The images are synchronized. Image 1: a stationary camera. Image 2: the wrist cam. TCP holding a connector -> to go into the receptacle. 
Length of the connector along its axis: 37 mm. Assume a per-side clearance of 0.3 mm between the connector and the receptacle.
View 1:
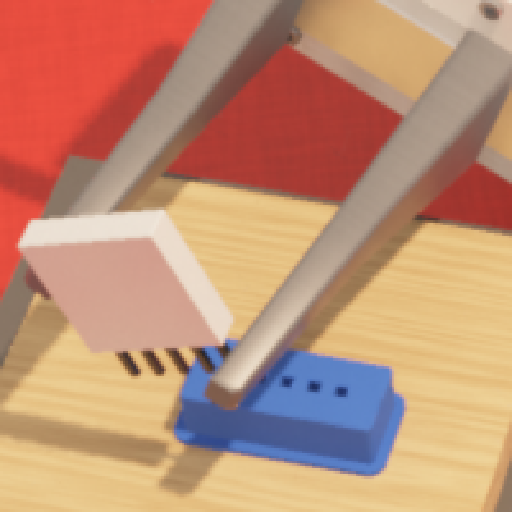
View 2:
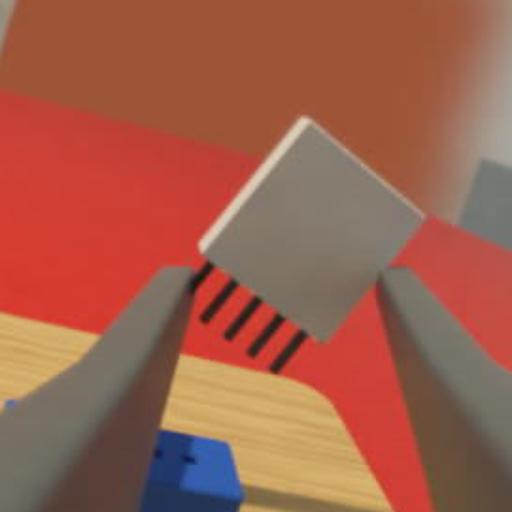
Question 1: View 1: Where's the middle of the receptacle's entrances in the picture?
(286, 380)
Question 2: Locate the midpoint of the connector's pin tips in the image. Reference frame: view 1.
(186, 371)
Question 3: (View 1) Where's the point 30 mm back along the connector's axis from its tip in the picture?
(108, 255)
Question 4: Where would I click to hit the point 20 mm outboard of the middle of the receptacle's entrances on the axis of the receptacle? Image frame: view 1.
(277, 308)
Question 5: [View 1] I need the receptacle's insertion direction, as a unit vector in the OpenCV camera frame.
[-0.05, 0.68, 0.74]
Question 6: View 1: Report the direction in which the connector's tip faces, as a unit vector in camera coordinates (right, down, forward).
[0.31, 0.69, 0.66]
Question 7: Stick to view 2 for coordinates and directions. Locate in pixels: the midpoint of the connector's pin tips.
(226, 338)
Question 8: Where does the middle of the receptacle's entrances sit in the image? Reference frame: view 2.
(123, 445)
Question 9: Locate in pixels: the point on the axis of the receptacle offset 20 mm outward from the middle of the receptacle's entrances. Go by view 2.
(165, 319)
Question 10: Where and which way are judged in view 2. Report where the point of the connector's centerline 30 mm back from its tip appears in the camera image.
(339, 198)
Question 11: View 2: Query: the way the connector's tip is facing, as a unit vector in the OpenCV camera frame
[-0.63, 0.78, -0.03]
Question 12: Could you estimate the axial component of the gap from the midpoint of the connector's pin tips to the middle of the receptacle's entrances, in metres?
0.0145 m
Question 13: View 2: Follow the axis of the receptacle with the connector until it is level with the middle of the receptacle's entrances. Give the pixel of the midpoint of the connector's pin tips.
(199, 418)
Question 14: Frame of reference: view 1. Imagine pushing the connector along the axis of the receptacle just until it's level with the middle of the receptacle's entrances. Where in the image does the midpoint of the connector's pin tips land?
(194, 423)
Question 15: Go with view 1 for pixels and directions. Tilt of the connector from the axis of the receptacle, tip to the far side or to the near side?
near side
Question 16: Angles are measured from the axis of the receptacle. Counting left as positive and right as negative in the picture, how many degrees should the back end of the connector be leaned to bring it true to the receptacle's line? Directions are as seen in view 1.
-19°
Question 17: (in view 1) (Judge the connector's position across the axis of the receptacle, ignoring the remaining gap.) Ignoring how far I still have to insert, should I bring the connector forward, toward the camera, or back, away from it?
I should bring it back.
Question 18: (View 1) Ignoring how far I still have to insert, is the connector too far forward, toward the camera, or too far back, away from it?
It's too far forward.
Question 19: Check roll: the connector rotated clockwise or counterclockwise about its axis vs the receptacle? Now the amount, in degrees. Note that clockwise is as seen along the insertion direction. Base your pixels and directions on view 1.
clockwise, 1 deg
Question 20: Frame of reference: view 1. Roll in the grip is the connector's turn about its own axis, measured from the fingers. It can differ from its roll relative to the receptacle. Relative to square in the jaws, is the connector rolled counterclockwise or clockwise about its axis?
counterclockwise
